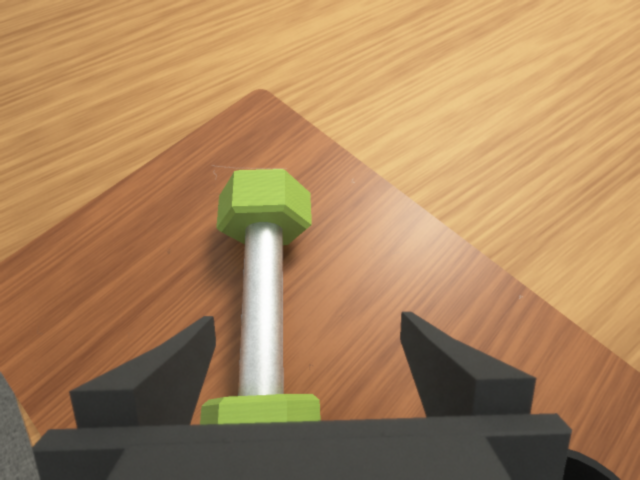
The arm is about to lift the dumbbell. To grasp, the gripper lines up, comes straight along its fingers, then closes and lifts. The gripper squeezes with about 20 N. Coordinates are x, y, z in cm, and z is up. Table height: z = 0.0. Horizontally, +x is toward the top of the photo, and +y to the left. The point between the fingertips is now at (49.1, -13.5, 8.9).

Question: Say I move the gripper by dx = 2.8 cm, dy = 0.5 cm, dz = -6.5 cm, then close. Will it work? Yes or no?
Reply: Yes
